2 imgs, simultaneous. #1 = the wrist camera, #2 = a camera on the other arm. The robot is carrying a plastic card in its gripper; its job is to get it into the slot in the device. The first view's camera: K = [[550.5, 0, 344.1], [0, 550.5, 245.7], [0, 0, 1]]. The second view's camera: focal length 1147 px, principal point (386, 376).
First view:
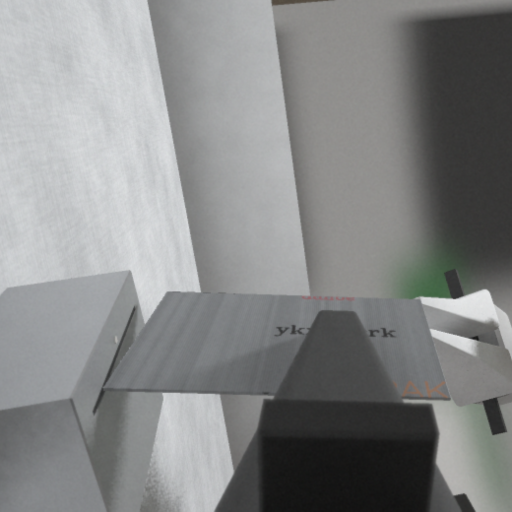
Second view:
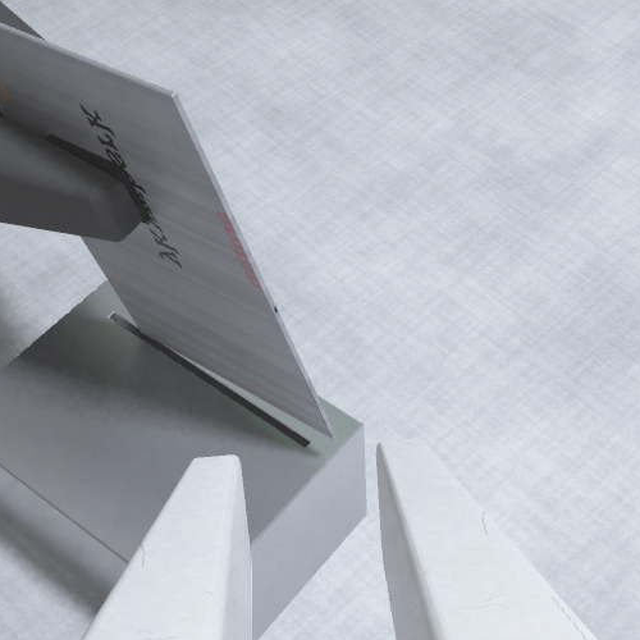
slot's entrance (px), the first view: (118, 351)
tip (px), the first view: (139, 333)
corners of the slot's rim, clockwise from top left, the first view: (134, 305), (135, 310), (95, 415), (93, 409)
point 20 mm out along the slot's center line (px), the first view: (191, 339)
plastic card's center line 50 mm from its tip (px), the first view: (311, 338)
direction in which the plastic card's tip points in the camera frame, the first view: [-1.00, -0.03, -0.02]
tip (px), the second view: (233, 381)
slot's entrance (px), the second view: (205, 376)
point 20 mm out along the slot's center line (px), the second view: (192, 316)
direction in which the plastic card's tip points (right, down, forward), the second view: [0.21, 0.57, 0.80]
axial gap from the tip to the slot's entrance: 4.6 mm
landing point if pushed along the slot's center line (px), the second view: (236, 394)
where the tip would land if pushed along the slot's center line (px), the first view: (123, 335)

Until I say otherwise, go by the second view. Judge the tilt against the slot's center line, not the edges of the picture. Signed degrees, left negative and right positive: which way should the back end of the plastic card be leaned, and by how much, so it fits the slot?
+12°

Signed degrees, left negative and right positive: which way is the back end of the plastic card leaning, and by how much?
-12°

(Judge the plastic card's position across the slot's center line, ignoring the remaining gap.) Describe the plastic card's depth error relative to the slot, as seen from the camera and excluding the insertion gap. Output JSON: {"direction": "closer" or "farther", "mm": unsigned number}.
{"direction": "closer", "mm": 6.1}

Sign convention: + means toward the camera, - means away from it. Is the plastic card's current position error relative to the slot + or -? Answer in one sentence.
The error is +.
